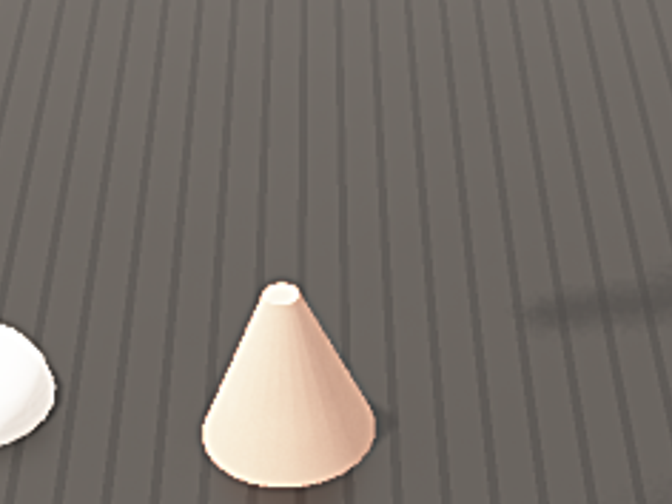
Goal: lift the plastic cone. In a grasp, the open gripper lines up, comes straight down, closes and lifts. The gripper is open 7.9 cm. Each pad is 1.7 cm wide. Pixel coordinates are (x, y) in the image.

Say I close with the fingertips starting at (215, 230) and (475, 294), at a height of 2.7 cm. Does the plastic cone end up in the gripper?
No.
